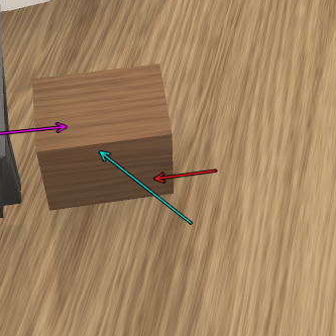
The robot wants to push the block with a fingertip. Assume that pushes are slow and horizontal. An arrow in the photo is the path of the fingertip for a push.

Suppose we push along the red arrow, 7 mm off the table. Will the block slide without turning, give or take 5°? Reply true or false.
false

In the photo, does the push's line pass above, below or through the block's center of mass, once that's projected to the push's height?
Below it

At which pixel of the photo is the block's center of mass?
[104, 137]

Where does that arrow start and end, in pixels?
From [215, 170] to [155, 178]
